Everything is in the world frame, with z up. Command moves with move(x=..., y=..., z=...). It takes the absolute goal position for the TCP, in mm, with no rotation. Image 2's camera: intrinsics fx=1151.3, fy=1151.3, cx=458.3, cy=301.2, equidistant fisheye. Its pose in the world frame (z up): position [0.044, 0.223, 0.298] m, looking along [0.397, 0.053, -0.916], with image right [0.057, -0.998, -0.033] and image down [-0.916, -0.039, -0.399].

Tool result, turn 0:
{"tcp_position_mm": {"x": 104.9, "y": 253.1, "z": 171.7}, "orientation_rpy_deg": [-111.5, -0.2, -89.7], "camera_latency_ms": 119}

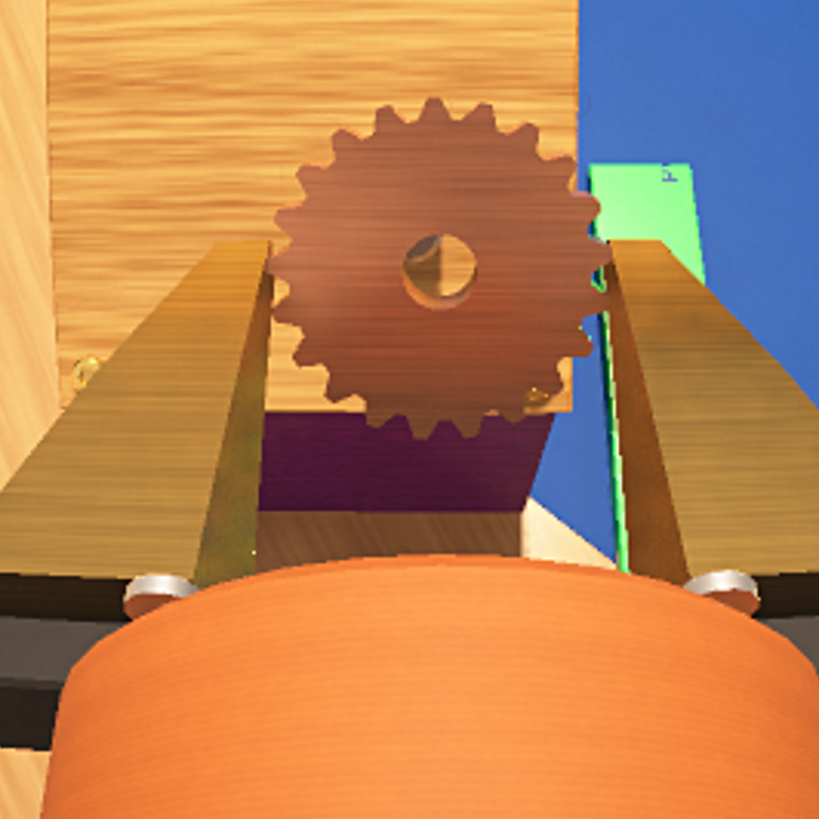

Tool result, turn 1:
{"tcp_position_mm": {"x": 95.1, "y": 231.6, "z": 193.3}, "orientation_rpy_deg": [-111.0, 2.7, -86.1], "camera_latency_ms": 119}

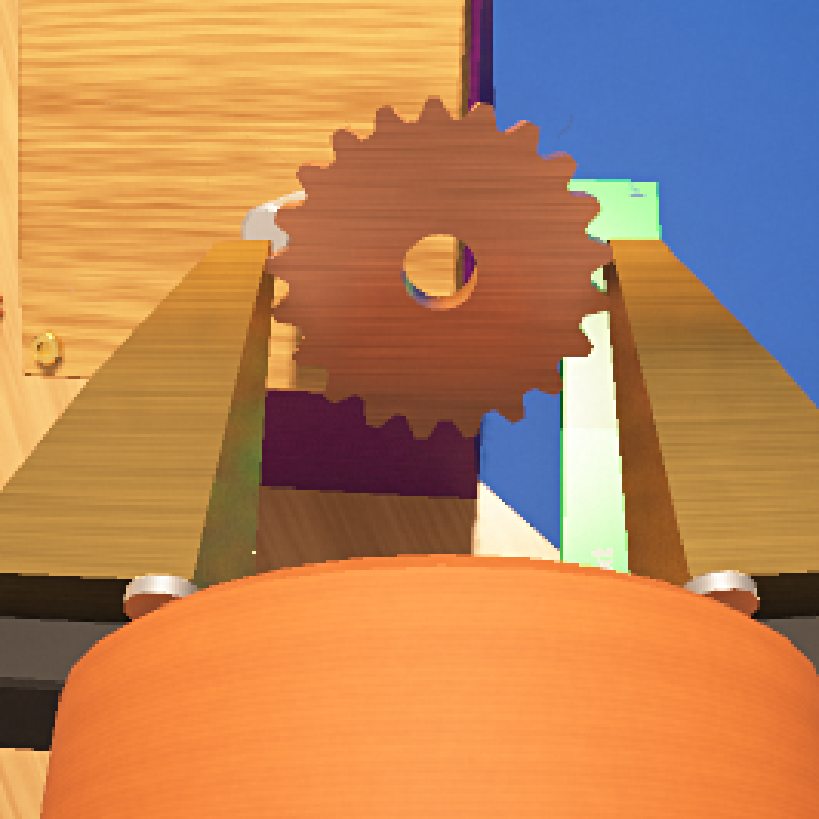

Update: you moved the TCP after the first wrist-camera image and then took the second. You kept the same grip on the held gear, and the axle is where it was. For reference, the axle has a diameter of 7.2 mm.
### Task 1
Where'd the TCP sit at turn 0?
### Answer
{"x": 104.9, "y": 253.1, "z": 171.7}
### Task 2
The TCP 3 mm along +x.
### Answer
move(x=98.1, y=231.6, z=193.3)
